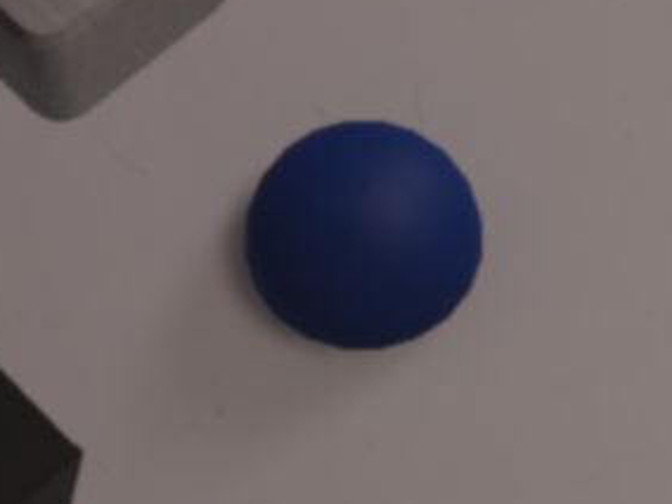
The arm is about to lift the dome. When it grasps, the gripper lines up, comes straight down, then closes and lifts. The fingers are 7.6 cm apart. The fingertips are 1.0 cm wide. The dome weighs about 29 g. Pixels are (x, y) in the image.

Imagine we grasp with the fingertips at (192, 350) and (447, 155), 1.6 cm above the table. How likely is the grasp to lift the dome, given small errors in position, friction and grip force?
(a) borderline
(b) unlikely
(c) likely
a
